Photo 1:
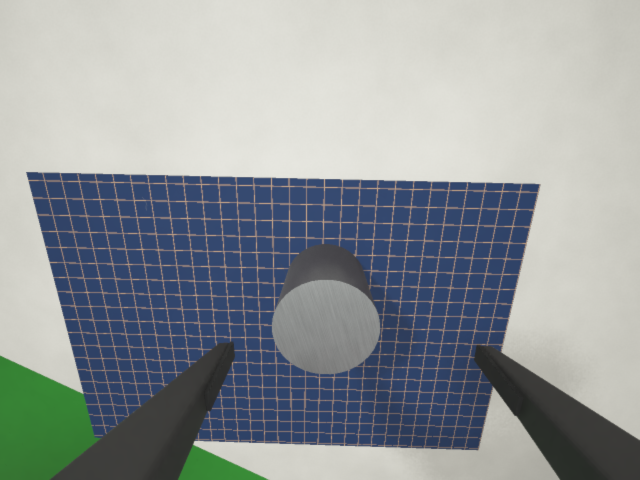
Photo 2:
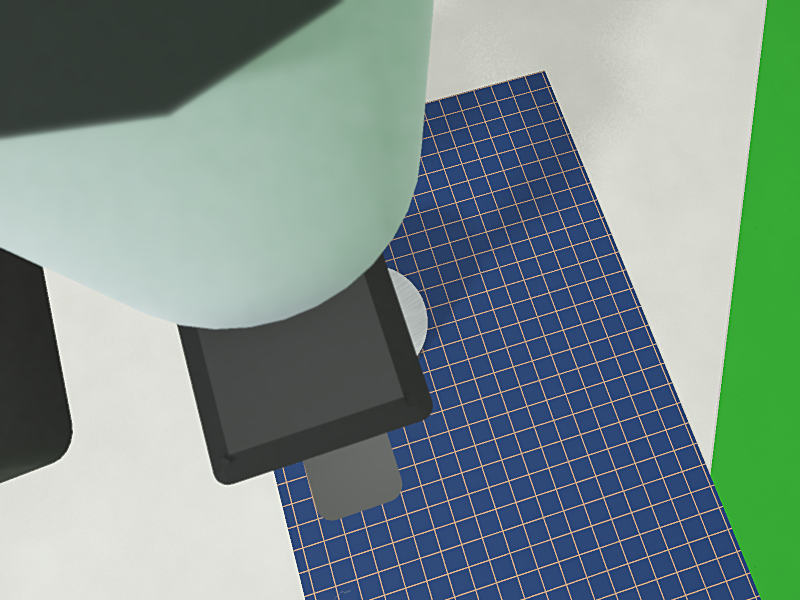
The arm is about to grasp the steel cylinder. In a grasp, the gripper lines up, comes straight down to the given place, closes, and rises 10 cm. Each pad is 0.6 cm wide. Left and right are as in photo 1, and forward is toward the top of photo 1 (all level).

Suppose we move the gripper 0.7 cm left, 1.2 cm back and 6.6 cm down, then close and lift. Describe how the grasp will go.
It's held firmly, and lifts cleanly.

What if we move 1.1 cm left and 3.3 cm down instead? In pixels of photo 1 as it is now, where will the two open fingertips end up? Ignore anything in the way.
[233, 300] and [412, 302]

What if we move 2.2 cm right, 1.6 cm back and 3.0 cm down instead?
[307, 336] and [486, 339]

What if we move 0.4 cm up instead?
[231, 356] and [480, 359]

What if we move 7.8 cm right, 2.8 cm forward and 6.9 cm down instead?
[414, 222] and [566, 223]

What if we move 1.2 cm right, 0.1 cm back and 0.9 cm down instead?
[274, 337] and [494, 340]

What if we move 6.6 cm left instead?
[40, 346] and [275, 349]

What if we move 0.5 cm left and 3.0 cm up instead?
[175, 430] and [517, 436]
